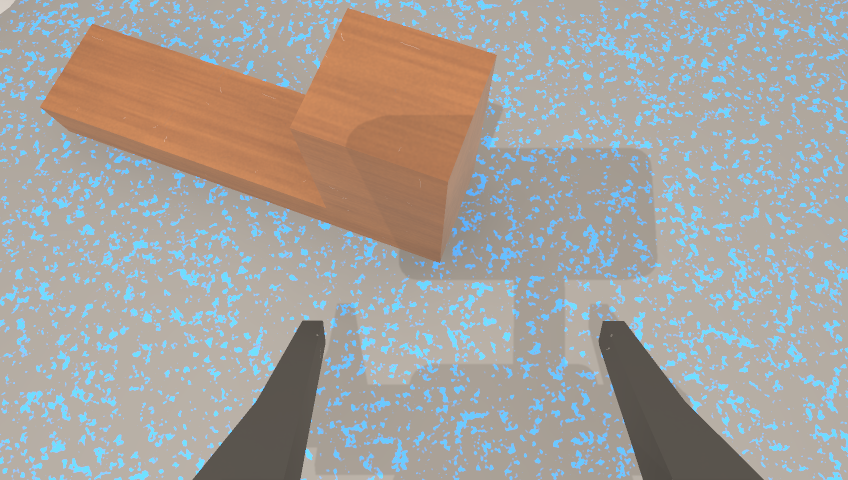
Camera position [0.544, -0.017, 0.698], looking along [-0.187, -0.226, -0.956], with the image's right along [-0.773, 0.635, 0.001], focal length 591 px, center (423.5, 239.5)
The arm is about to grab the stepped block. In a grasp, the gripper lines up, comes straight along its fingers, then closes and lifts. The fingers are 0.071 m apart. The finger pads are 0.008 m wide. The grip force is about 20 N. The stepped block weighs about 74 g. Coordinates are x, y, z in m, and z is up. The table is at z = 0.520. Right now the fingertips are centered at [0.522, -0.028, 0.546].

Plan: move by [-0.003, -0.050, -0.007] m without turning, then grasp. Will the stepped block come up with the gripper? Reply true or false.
true

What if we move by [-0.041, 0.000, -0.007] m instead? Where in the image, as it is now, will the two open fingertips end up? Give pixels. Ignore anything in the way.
[446, 240] and [699, 240]
